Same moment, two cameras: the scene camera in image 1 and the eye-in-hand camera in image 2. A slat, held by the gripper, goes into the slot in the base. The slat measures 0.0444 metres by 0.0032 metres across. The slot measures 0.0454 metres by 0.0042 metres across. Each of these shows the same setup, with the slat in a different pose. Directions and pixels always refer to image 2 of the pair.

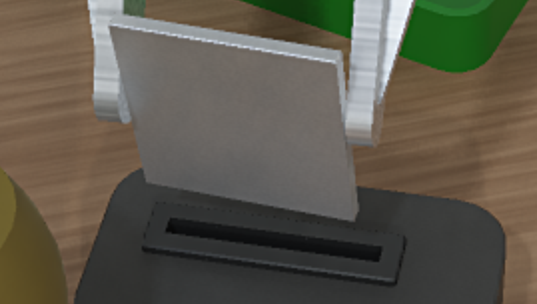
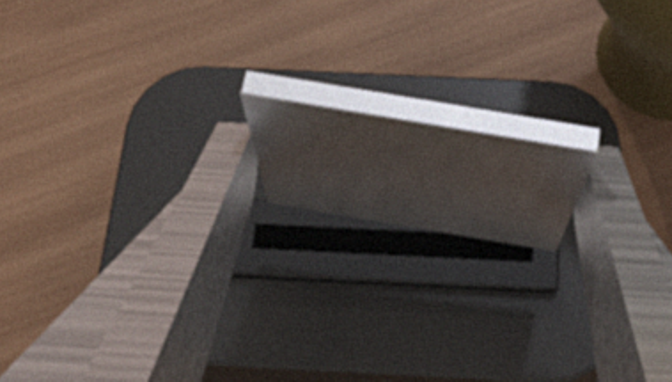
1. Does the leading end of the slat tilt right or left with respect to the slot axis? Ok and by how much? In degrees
Left, 3°
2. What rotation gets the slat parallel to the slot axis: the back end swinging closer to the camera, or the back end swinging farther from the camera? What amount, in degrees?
Farther, 1°
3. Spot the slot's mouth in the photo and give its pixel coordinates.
(392, 242)

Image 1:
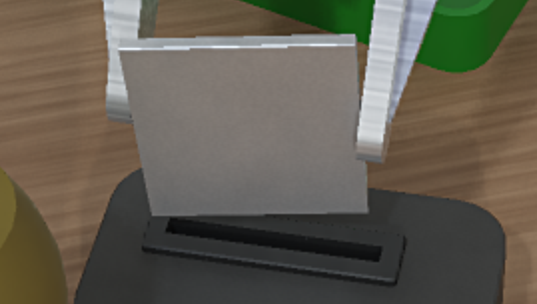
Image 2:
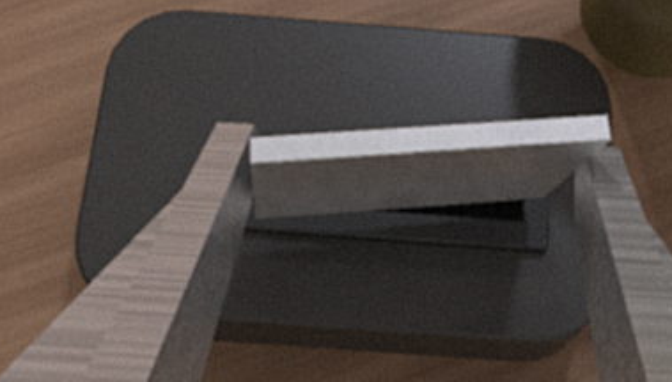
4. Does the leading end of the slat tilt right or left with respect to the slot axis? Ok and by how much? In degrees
Left, 3°
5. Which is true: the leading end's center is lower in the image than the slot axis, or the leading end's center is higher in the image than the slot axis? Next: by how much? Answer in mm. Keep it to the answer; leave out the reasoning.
Lower, 1.7 mm
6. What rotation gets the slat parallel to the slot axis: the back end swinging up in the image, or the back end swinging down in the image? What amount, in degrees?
Up, 5°
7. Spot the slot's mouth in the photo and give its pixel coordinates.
(382, 198)

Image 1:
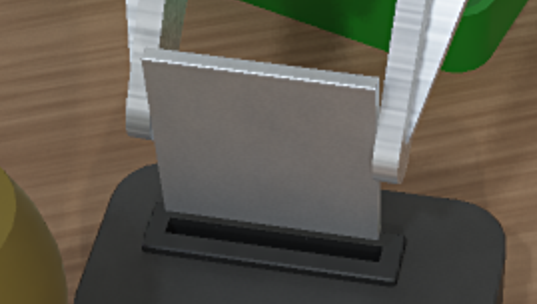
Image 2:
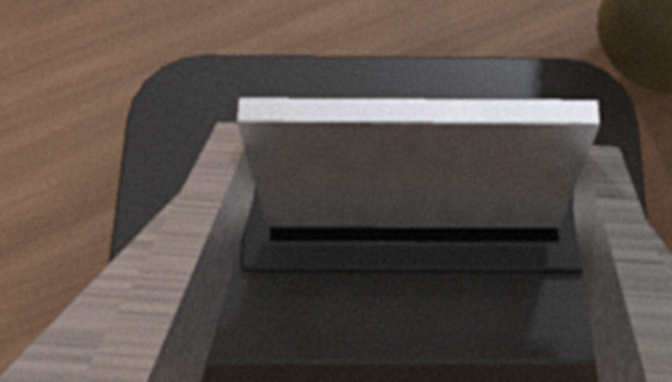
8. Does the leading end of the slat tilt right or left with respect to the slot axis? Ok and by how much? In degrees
0°
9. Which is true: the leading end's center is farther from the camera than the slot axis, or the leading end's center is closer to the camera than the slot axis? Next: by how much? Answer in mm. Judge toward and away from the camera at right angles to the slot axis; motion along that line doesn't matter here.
Closer, 0.1 mm
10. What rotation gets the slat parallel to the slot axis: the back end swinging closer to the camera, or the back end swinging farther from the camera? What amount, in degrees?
0°
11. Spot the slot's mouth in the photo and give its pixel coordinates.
(414, 228)

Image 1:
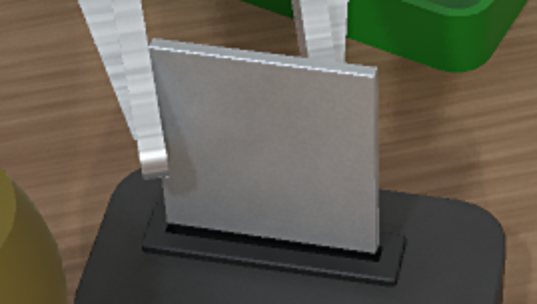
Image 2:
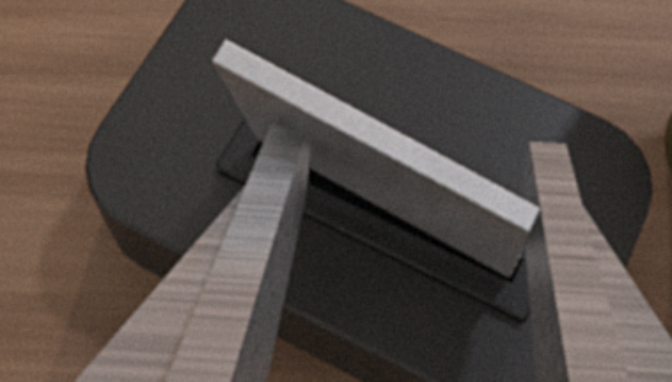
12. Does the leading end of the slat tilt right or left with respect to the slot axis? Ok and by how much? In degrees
Right, 3°
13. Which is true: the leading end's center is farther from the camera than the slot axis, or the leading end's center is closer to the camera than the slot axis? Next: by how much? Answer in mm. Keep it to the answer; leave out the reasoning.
Farther, 0.4 mm
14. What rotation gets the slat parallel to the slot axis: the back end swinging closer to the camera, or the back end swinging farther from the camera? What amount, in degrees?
Farther, 10°
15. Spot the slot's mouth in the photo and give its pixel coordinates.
(384, 206)

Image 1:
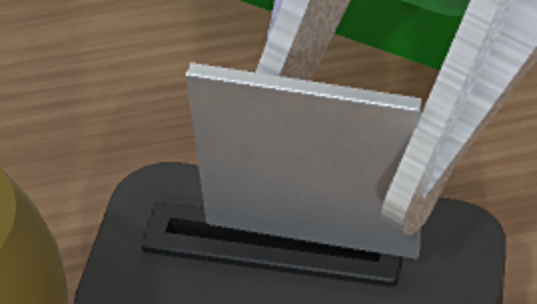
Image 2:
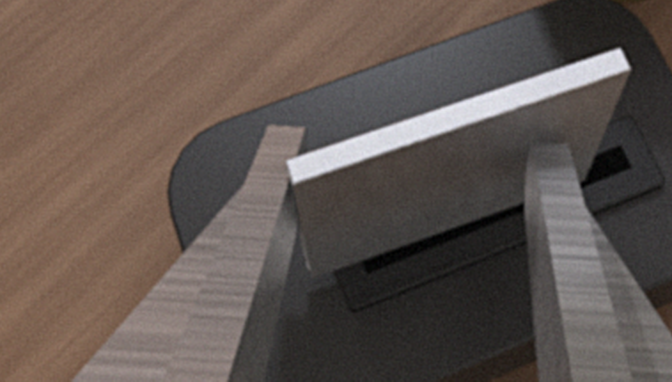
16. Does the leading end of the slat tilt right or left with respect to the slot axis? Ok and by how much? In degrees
0°
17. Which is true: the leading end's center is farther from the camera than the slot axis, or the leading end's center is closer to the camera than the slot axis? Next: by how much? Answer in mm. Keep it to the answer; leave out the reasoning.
Closer, 4.5 mm
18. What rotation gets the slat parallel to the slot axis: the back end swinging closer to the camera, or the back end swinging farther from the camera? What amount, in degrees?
0°
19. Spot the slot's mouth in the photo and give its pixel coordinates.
(497, 207)
